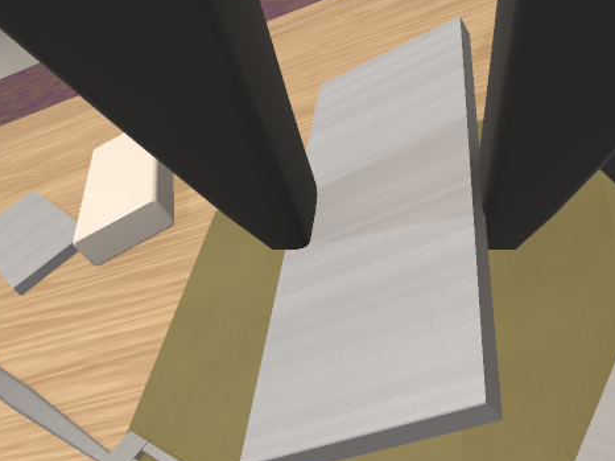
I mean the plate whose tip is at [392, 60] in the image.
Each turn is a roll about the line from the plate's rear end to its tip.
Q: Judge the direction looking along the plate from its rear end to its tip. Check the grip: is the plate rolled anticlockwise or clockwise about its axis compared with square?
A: Anticlockwise
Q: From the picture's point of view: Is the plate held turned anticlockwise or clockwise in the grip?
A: Anticlockwise
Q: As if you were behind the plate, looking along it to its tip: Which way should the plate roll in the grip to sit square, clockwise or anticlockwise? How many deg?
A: 28.0° clockwise
